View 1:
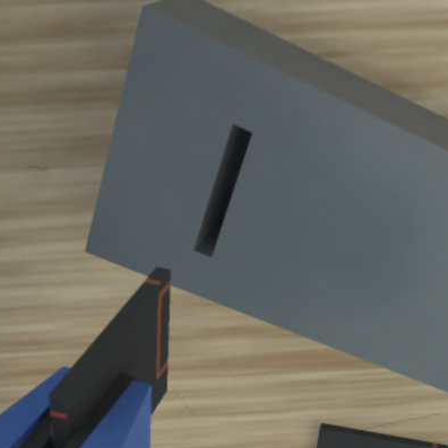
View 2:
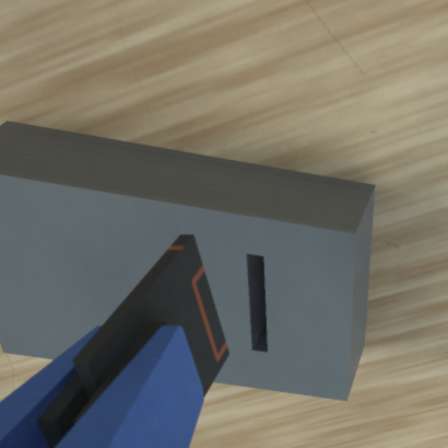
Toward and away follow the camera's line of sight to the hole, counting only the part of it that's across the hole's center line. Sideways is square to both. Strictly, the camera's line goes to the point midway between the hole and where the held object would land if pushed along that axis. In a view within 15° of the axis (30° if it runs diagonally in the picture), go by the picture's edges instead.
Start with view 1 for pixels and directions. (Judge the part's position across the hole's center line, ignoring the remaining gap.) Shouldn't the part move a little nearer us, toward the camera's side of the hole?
Yes
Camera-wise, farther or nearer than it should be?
Farther
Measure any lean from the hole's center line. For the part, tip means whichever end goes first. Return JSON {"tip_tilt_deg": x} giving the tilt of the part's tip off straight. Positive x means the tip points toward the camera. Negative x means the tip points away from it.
{"tip_tilt_deg": 3}
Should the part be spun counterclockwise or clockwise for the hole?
Clockwise
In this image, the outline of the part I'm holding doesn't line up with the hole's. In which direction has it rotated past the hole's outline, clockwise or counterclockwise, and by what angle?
Counterclockwise, 11°.
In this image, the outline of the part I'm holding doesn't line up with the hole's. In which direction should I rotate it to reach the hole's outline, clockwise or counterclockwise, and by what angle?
Clockwise, 11°.
